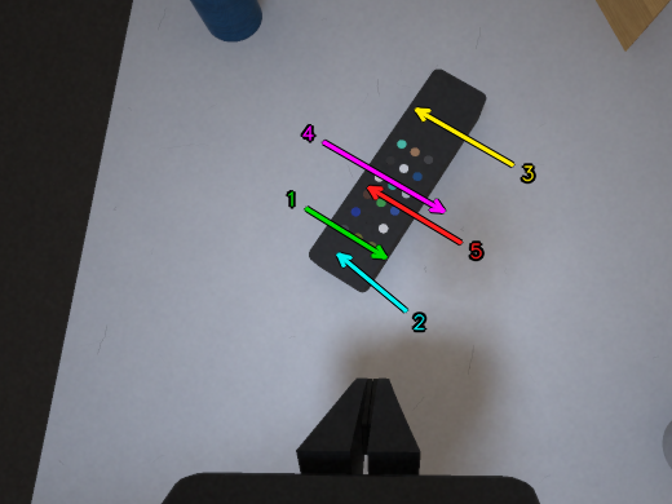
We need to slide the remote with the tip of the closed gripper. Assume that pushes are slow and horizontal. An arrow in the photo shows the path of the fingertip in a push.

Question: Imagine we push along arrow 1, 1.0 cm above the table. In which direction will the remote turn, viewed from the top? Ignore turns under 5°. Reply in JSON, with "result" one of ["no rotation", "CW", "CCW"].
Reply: {"result": "CCW"}

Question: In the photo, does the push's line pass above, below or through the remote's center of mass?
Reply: Below it

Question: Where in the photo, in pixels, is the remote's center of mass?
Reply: (400, 179)

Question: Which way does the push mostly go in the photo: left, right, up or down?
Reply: right
